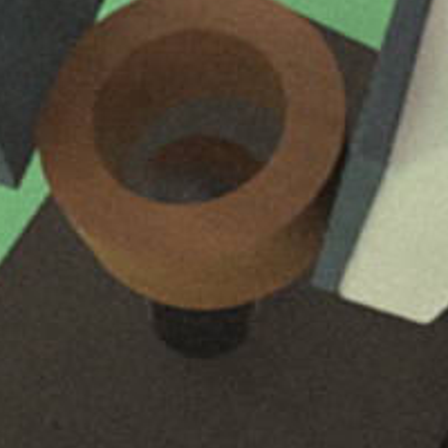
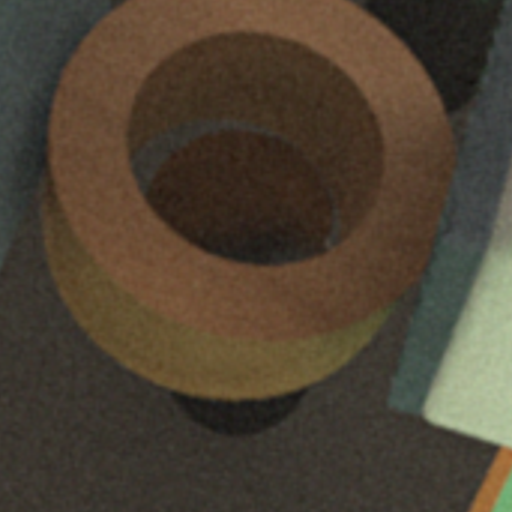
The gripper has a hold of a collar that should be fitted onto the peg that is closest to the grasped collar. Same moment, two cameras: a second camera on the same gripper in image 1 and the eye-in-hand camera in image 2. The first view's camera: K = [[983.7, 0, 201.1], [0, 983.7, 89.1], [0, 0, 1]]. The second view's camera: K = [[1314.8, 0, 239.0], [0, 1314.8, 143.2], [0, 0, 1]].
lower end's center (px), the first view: (211, 173)
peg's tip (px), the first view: (202, 201)
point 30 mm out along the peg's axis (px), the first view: (203, 59)
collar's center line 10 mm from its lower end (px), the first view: (195, 131)
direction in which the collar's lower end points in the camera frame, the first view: [0.17, 0.49, 0.86]
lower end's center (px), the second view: (226, 221)
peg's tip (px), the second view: (237, 212)
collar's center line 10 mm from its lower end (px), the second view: (248, 167)
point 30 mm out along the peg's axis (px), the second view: (237, 5)
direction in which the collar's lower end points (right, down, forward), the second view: [-0.17, 0.45, 0.88]
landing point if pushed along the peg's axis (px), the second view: (226, 234)
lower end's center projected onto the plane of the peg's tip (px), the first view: (211, 183)

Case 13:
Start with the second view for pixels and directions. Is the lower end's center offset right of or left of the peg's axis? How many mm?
0.9 mm left

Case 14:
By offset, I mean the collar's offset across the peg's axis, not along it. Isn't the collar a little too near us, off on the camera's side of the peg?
Yes

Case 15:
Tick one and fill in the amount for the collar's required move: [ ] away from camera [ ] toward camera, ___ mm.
Away from camera, 2.0 mm

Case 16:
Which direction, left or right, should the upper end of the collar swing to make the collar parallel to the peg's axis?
left

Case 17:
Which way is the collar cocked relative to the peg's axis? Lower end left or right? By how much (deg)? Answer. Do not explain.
10 degrees left

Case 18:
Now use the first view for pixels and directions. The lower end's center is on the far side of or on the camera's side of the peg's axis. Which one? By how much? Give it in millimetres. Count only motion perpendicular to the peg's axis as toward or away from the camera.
2.0 mm to the far side

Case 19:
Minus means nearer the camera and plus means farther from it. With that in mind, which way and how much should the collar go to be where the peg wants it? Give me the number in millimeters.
-2.0 mm
